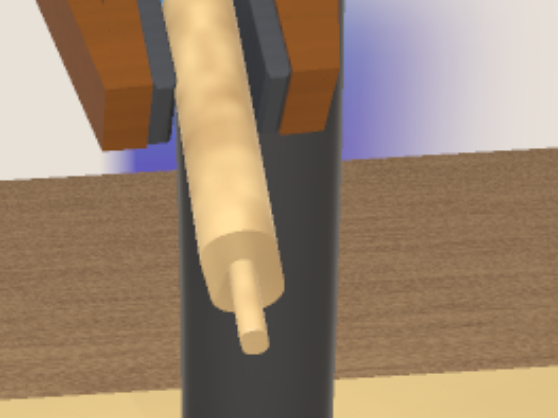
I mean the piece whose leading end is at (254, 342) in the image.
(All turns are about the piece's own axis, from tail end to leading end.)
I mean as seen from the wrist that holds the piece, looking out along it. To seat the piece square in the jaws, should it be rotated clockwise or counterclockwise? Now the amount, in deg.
Counterclockwise, 15.4 degrees

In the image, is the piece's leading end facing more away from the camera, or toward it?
Toward

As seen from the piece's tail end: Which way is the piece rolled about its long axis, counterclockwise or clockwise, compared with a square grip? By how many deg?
Clockwise, 15.4 degrees
